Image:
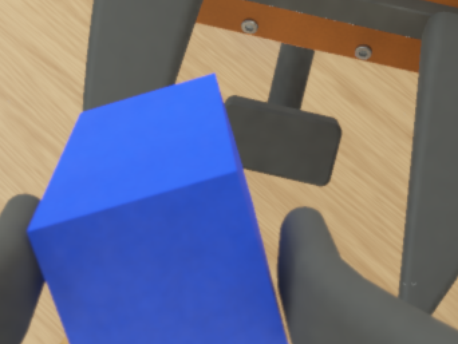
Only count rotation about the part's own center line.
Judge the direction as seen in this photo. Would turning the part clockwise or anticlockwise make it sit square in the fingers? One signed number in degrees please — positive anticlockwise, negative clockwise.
-20
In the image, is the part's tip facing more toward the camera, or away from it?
away
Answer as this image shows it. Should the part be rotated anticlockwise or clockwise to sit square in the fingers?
clockwise
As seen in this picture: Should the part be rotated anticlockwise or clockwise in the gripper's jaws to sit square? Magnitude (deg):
clockwise, 20°
